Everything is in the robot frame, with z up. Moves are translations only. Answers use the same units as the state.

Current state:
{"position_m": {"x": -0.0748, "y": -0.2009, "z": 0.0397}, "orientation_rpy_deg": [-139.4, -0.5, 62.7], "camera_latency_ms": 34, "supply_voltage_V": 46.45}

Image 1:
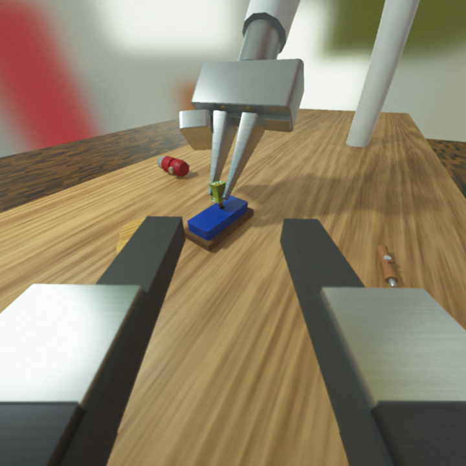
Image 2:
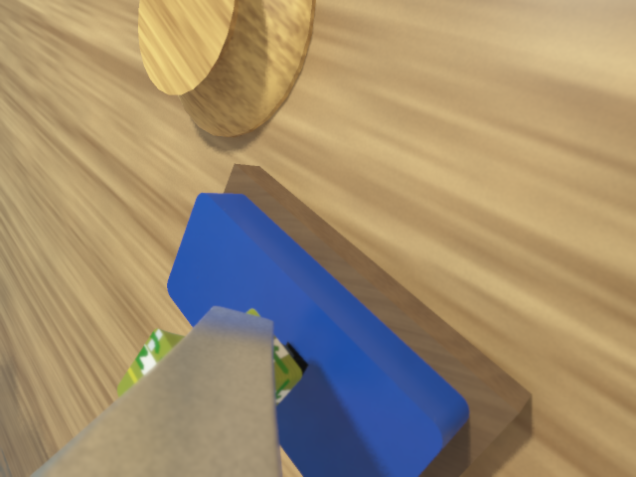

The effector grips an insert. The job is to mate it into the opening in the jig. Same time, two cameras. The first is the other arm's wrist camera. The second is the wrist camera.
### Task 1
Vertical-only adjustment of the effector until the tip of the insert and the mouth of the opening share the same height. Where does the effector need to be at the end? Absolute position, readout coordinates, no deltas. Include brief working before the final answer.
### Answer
Now at {"x": -0.0748, "y": -0.2009, "z": 0.0397}
Move by {"x": 0.0000, "y": 0.0000, "z": -0.0010}
x: -0.0748 + 0.0000 = -0.0748
y: -0.2009 + 0.0000 = -0.2009
z: 0.0397 - 0.0010 = 0.0387
Answer: {"x": -0.0748, "y": -0.2009, "z": 0.0387}
